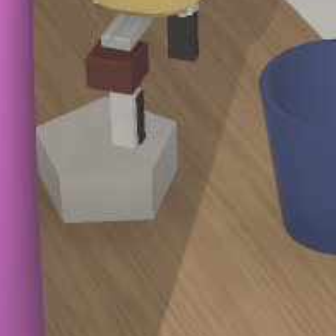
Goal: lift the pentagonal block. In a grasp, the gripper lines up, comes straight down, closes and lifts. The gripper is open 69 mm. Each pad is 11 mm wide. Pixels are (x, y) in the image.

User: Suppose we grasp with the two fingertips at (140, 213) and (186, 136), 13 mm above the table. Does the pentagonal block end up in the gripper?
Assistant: Yes
